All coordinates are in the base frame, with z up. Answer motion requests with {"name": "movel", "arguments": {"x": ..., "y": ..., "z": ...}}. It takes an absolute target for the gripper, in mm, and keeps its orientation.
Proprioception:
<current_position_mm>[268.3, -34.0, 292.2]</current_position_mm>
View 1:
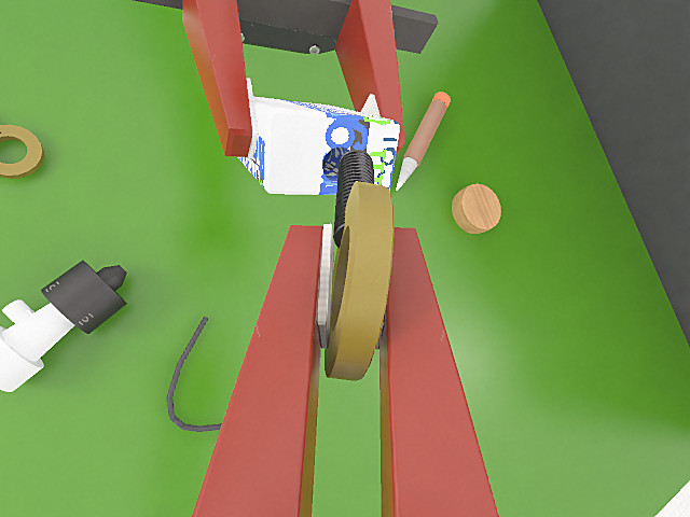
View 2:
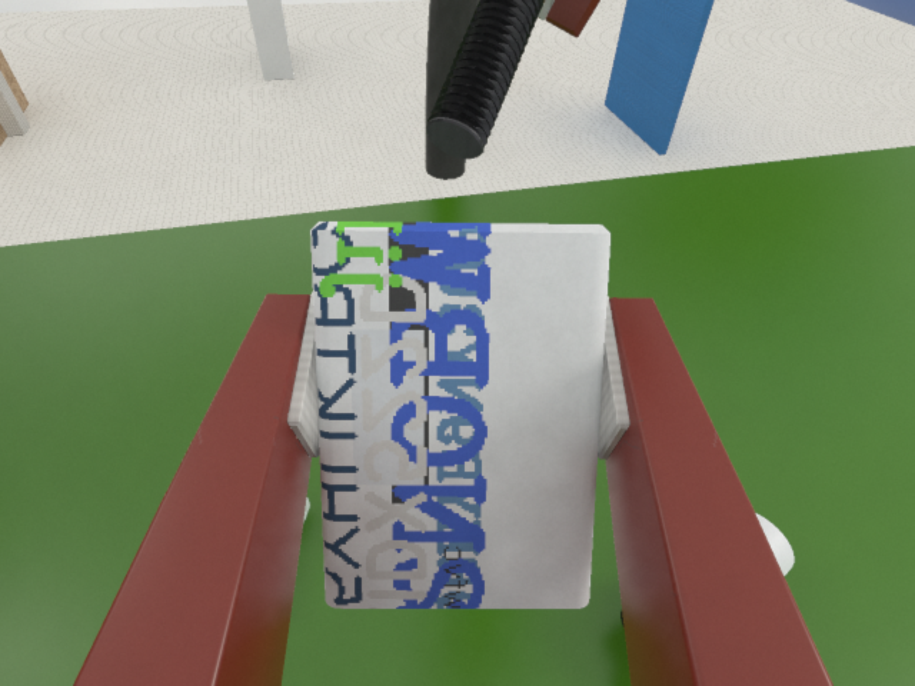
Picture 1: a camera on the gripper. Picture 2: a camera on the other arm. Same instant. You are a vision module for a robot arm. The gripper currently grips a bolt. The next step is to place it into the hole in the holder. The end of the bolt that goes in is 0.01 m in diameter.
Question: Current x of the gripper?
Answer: 268.3 mm
